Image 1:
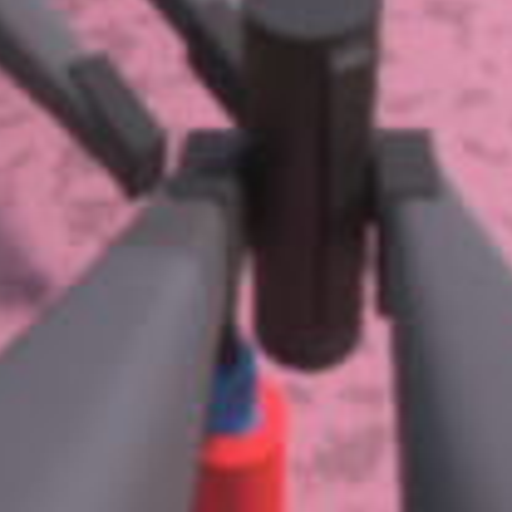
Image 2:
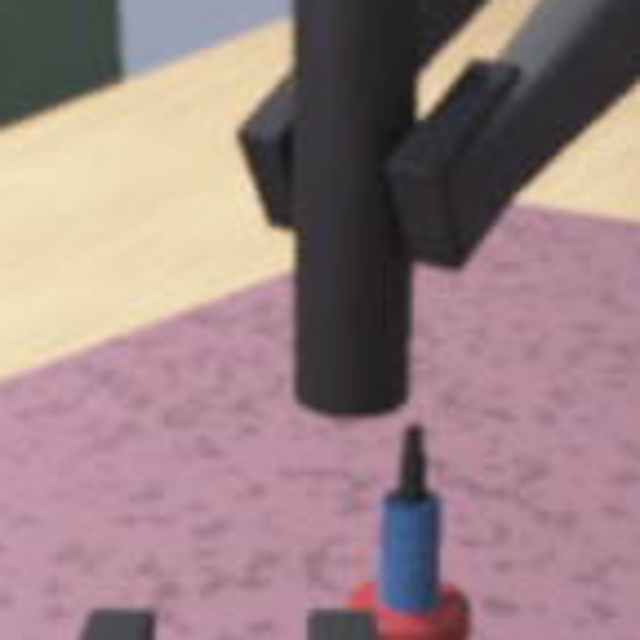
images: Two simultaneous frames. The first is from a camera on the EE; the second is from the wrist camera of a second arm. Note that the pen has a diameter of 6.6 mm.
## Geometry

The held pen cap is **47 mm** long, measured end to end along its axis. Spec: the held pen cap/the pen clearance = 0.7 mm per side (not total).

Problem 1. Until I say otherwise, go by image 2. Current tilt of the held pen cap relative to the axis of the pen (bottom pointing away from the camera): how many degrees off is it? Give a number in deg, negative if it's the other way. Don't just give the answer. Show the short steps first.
If it were straight, the held pen cap would be seen about 69° from end-on
It's seen about 67° from end-on
Its tail end leans 69 - 67 = 2° closer to the camera, so its bottom points farther from the camera
So: +2

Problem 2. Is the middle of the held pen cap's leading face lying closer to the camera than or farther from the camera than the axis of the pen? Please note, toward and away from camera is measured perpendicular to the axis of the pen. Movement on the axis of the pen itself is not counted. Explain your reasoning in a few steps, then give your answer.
Image 2: bottom at (351, 397), pen at (414, 428)
Image 1: bottom at (308, 327), pen at (228, 318)
Let g be the gap along the axis, d the offset away from image 2's camera, and s the offset to the right in image 2
s ≈ -6.3 mm
In image 2 it looks 2.9 mm out along the axis: 0.93 g + 0.38 d + 0.01 s = 2.9
In image 1 it looks -1.4 mm out along the axis: 0.57 g - 0.72 d - 0.39 s = -1.4
Solving: g = 0.8 mm, d = 6.0 mm
So: Farther
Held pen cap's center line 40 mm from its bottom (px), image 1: (311, 49)
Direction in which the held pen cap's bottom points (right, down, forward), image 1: [-0.02, 0.72, 0.70]
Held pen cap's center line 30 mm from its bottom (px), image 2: (356, 97)
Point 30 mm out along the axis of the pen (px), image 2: (423, 117)
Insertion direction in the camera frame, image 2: [0.01, 0.89, 0.45]
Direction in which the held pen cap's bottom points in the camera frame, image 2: [0.01, 0.88, 0.48]
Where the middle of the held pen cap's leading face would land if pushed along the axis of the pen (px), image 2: (351, 405)
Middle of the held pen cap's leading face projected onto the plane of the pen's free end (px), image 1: (308, 332)

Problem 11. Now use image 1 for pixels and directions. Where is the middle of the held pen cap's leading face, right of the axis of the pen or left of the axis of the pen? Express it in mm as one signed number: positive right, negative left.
+8.5
